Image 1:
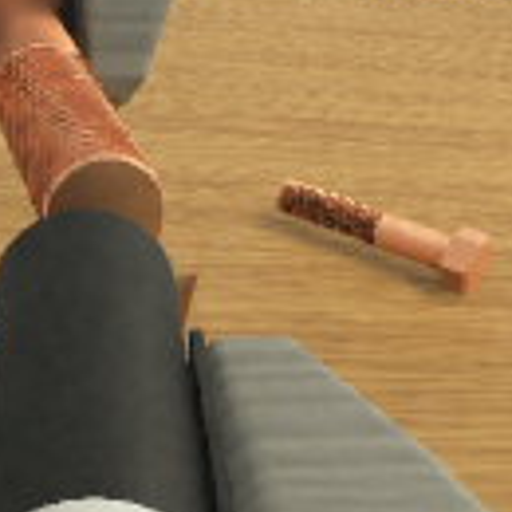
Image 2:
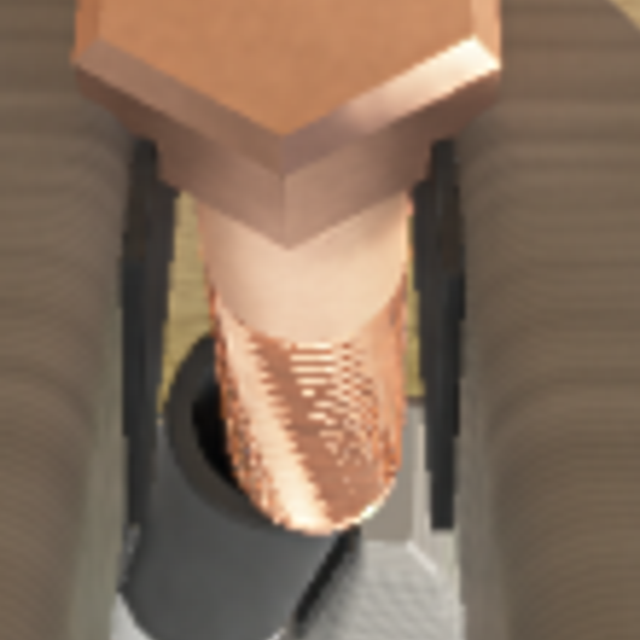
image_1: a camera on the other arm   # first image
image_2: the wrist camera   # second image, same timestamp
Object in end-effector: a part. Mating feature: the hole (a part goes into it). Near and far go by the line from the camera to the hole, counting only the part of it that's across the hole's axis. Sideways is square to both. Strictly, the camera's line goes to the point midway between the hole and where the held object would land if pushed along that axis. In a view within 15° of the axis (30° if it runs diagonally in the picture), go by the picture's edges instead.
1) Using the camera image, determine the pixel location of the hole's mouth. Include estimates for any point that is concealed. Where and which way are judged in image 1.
[83, 291]
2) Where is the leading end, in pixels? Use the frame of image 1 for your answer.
[105, 214]
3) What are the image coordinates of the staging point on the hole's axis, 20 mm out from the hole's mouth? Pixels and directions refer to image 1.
[80, 187]
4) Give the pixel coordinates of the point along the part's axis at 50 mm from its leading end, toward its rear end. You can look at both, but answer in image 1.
[12, 34]
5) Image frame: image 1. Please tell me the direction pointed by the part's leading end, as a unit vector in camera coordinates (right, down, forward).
[0.16, 0.37, -0.92]
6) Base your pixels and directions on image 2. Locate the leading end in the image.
[317, 449]
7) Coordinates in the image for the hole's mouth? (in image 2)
[276, 416]
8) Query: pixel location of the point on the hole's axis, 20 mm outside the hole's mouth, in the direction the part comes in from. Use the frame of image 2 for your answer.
[326, 303]
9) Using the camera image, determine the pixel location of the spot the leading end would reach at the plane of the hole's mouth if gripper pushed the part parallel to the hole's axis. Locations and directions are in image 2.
[302, 478]
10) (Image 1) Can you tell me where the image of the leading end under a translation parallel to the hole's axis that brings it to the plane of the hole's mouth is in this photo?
[107, 247]
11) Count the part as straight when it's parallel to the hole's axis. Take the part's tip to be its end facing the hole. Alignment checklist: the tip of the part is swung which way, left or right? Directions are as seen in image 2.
right
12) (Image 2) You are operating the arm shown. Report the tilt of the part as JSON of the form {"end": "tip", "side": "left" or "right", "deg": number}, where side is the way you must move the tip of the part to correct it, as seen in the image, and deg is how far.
{"end": "tip", "side": "left", "deg": 9}
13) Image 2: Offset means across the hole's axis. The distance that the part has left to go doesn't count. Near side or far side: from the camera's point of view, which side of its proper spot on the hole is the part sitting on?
Near side
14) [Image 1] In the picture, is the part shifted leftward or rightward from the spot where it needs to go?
It's shifted rightward.
